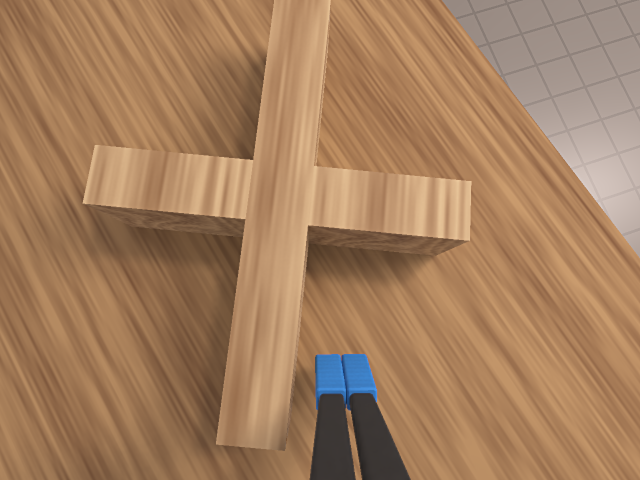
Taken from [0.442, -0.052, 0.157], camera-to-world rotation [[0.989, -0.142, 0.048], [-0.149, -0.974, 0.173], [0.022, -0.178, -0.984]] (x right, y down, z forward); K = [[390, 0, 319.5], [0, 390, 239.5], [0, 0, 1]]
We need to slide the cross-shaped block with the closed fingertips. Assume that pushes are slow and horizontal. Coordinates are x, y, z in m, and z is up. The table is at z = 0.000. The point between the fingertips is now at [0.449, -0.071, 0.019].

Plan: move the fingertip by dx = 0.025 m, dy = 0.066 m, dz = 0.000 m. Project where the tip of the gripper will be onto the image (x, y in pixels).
[378, 171]

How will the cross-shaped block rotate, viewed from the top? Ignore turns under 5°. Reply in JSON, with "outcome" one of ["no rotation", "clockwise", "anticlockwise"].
{"outcome": "anticlockwise"}
